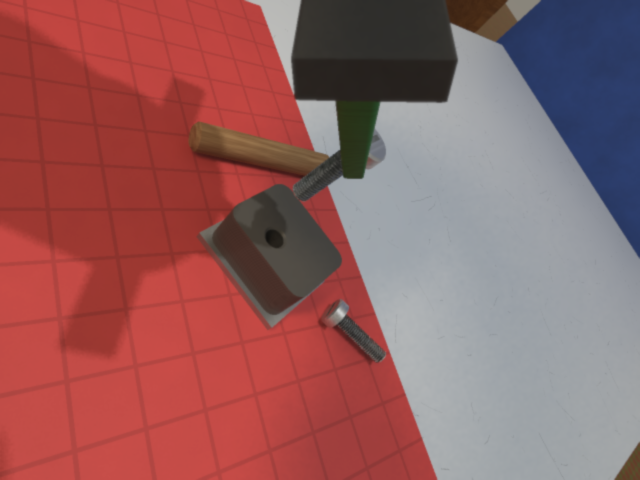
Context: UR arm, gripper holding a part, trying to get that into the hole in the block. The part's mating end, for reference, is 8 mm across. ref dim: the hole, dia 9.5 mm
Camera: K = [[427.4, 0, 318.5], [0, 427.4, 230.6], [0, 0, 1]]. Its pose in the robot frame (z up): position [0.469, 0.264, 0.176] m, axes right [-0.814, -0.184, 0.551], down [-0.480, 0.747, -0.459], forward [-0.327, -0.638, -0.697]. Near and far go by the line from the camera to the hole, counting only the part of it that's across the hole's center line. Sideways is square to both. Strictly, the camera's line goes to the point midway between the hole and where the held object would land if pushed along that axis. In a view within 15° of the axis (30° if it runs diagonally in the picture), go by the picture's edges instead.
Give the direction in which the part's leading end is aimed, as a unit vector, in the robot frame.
[0.13, 0.01, -0.99]
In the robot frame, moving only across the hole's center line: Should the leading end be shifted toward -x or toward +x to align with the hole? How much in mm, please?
8.4 mm -x
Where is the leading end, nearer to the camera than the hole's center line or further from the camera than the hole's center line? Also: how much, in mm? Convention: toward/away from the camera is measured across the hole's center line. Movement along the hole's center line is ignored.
7.2 mm nearer
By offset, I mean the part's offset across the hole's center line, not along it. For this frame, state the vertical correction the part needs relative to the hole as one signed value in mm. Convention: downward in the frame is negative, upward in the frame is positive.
-6.3 mm
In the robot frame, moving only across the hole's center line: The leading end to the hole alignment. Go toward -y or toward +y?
-y
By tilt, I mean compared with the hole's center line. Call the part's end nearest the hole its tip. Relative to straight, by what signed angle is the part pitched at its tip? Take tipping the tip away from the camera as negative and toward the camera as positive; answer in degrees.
+3°
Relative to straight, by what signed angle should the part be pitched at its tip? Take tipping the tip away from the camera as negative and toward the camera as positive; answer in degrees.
-3°
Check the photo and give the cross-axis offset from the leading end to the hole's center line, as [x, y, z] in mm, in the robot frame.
[-8.4, -4.5, 0.0]
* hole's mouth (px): [275, 237]
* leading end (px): [300, 192]
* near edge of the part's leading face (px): [295, 197]
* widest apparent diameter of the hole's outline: 21 px
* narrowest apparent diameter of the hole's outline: 16 px
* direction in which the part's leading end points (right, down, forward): [-0.65, 0.40, 0.64]
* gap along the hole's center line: 36.6 mm
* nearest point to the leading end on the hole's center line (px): [320, 195]
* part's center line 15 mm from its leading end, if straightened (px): [322, 170]
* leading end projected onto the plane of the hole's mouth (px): [256, 236]
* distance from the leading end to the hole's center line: 9.6 mm
